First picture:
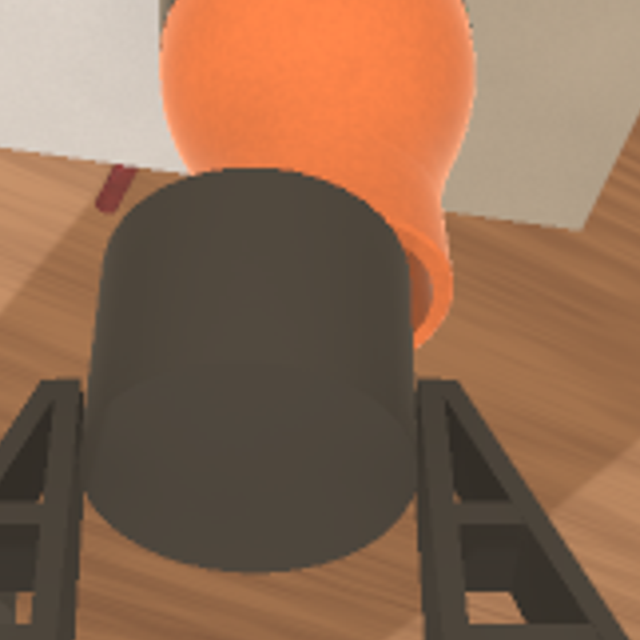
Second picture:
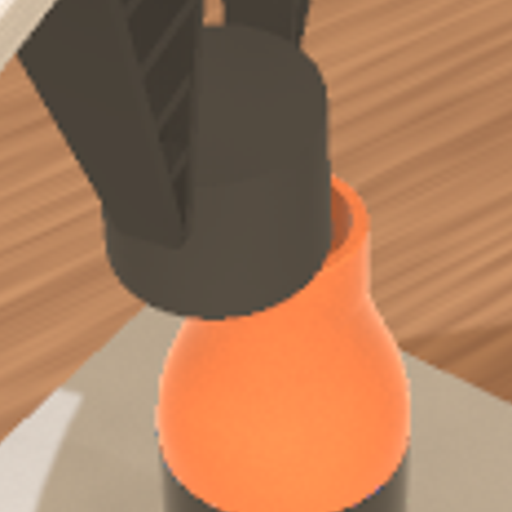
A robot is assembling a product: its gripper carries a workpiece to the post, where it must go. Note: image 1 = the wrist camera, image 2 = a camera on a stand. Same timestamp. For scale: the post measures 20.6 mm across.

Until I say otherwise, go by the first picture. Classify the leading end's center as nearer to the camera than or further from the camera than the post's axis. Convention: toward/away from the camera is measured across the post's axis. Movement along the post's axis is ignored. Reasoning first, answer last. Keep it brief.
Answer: The first picture: leading end at (255, 281), post at (337, 300)
The second picture: leading end at (219, 236), post at (280, 219)
Let g be the gap along the axis, d the offset away from the first picture's camera, and s the offset to the right in the first picture
s ≈ -6.9 mm
In the first picture it looks -2.3 mm out along the axis: 0.72 g + 0.69 d + 0.02 s = -2.3
In the second picture it looks -7.1 mm across the axis (right is positive): 0.94 d + 0.34 s = -7.1
Solving: g = 1.8 mm, d = -5.1 mm
So: Nearer
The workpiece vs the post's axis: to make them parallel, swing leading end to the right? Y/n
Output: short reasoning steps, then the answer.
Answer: Leading end at (255, 281)
20 mm back along its center line: (248, 467)
If it were straight, that would be at (264, 467)
The difference has a component of 16.4 px to the left
At about 12.9 px/mm, that's 16.4 / 12.9 = 1.3 mm
Its rear end leans asin(1.3 / 20) = 4° that way, so its leading end points to the right
So: No
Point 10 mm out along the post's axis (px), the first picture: (345, 386)
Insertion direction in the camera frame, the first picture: [-0.03, -0.76, 0.64]
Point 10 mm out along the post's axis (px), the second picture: (279, 153)
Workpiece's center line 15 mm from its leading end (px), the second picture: (212, 140)
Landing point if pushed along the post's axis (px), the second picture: (219, 248)
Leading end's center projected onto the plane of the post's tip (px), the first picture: (254, 265)
